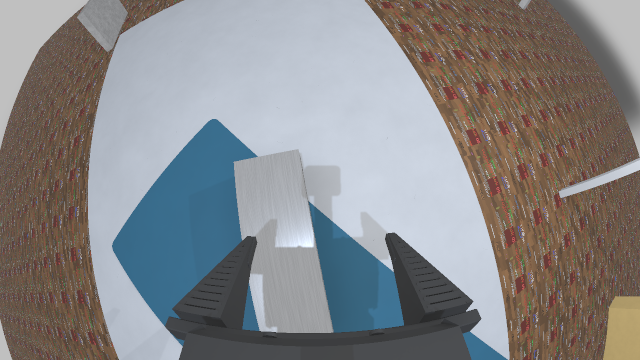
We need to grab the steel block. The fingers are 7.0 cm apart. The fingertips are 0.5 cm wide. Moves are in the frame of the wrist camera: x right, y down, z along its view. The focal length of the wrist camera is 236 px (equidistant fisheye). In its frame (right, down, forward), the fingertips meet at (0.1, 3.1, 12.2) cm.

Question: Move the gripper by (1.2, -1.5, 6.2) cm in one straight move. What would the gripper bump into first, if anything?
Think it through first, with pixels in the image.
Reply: Path of the gripper's tip: (321, 239) to (336, 200)
Height above the table: 10.3 cm to 4.7 cm
Nothing is in the way.
Answer: Nothing

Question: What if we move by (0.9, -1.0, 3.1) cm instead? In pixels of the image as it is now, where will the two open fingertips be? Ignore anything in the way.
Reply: (281, 213) and (386, 210)

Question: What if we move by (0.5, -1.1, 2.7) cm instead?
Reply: (274, 212) and (381, 209)

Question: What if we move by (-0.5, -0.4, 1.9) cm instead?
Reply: (256, 226) and (368, 223)

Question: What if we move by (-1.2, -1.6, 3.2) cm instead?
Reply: (251, 203) and (355, 201)

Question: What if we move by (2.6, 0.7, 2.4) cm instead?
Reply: (306, 242) and (411, 236)

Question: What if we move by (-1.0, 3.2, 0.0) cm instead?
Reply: (244, 289) and (365, 289)

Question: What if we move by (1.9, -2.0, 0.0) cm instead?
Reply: (289, 203) and (417, 199)

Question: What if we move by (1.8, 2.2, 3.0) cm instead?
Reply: (295, 261) and (397, 256)
